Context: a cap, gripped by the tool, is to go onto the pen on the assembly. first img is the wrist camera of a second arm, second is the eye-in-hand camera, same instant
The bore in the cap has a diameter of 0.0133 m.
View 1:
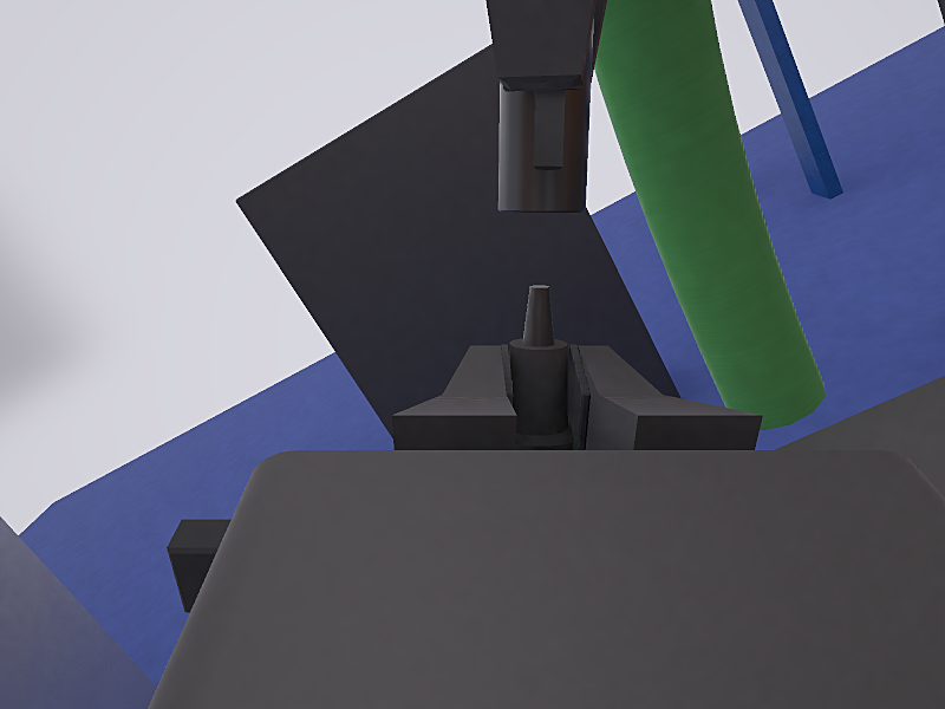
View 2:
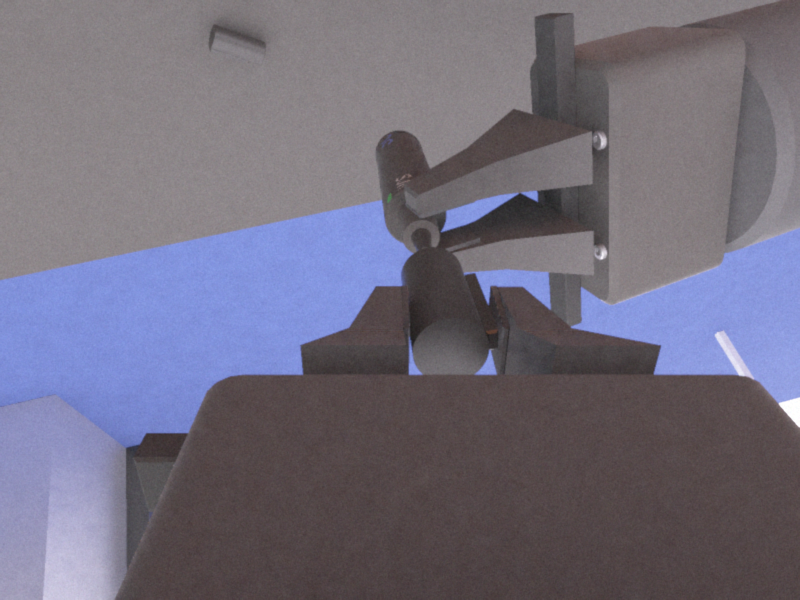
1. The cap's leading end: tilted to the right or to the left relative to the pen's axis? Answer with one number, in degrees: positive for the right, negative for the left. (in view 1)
0
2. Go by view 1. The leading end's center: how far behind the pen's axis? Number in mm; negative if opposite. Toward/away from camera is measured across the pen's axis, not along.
-0.1
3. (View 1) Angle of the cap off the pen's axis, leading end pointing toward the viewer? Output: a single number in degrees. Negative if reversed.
0
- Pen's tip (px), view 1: [539, 286]
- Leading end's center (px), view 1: [541, 211]
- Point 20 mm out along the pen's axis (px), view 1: [542, 172]
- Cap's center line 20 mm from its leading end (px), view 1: [545, 91]
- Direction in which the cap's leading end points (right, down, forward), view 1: [-0.01, 0.97, 0.22]
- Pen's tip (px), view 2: [425, 253]
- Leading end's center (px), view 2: [431, 274]
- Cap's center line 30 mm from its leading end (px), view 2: [448, 339]
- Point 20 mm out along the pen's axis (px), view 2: [434, 287]
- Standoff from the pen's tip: 13.3 mm
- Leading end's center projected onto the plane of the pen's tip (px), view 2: [425, 252]
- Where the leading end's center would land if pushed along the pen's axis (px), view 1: [539, 286]
